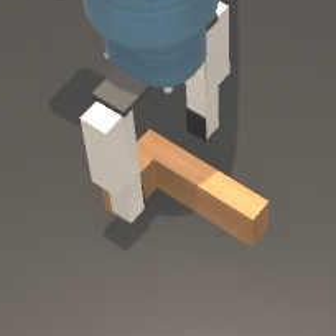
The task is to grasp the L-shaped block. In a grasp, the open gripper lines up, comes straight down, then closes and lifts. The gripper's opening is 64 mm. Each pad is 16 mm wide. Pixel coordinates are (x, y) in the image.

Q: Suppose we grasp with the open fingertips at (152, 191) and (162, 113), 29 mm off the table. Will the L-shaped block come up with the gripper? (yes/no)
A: yes
